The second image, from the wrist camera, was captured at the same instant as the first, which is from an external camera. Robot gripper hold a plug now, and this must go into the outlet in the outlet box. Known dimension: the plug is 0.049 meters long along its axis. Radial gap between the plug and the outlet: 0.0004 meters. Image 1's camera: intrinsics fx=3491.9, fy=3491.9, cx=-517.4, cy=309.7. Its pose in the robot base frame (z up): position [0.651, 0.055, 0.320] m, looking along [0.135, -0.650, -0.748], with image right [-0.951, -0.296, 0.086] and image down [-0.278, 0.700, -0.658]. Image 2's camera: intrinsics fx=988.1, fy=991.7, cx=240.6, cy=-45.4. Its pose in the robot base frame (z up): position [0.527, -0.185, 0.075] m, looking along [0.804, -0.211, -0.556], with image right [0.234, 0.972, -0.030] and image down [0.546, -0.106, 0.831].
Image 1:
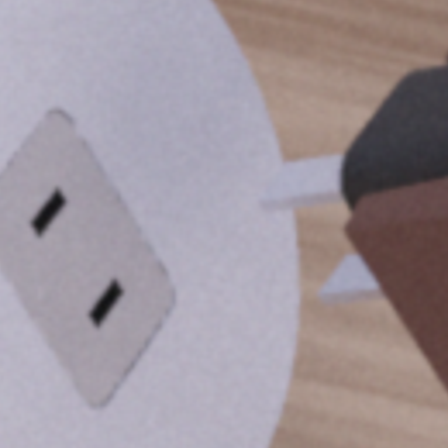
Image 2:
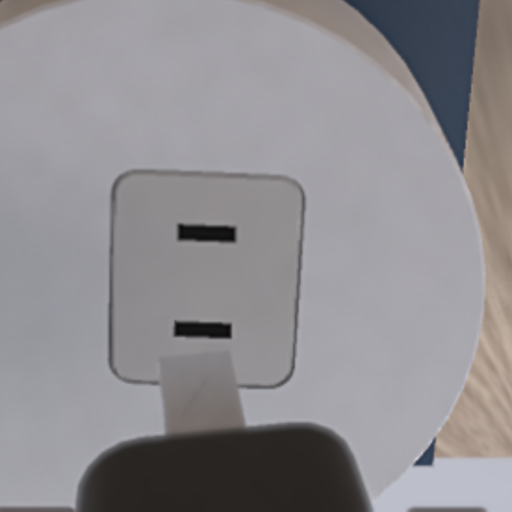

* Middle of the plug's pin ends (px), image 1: (302, 234)
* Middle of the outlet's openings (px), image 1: (77, 258)
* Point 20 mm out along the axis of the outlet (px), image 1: (222, 224)
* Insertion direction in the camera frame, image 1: [-0.64, 0.16, 0.75]
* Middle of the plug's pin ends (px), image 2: (194, 421)
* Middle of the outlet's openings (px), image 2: (204, 282)
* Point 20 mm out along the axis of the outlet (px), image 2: (197, 391)
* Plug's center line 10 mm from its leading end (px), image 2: (206, 505)
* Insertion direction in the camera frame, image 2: [0.00, -0.22, 0.98]
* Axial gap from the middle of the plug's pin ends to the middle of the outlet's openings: 28.5 mm
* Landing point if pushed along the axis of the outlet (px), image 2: (205, 257)
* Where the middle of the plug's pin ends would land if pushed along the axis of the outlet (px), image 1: (92, 281)
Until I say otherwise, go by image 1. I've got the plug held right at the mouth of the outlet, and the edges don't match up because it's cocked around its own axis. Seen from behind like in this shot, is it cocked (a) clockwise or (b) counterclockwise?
b
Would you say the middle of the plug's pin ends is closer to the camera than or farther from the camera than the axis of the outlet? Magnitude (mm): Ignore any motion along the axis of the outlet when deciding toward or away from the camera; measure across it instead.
Farther, 1.6 mm
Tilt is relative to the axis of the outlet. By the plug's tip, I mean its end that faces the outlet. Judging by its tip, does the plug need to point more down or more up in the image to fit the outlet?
down
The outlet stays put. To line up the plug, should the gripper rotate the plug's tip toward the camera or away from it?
Rotate the tip 7° toward the camera.
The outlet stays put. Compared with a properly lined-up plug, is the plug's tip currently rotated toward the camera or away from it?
The tip is rotated 7° away from the camera.
